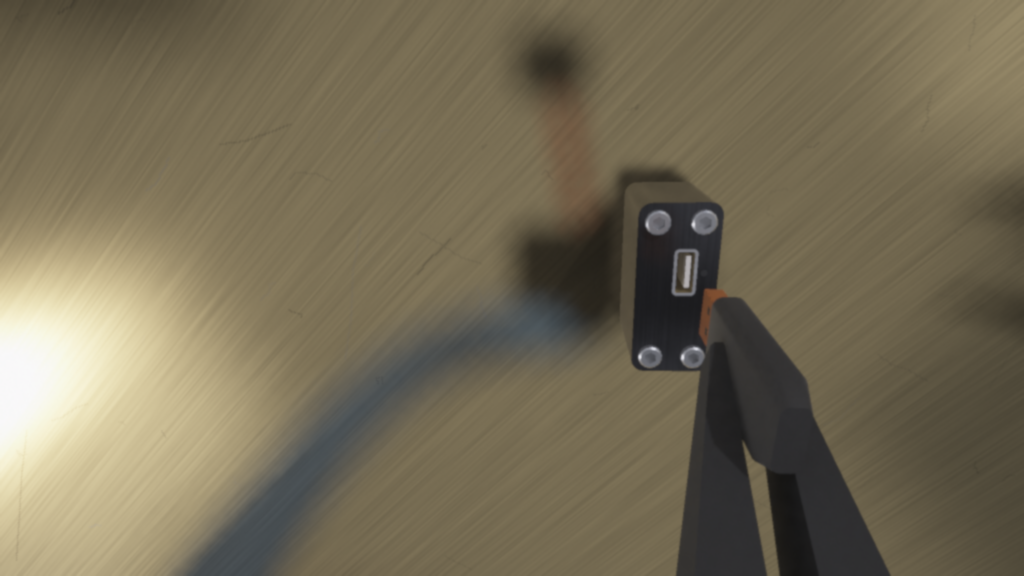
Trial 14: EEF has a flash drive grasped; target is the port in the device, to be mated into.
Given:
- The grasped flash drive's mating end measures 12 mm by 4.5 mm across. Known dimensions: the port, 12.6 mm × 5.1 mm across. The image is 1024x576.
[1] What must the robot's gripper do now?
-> It's lined up and straight, so slide it straight in.

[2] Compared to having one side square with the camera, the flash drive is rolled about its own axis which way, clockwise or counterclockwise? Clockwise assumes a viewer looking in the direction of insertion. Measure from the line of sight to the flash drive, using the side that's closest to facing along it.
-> Clockwise

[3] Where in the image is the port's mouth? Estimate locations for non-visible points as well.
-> (685, 272)

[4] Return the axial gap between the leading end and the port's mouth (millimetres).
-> 29.4 mm

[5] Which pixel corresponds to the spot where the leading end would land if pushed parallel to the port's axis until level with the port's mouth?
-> (684, 272)
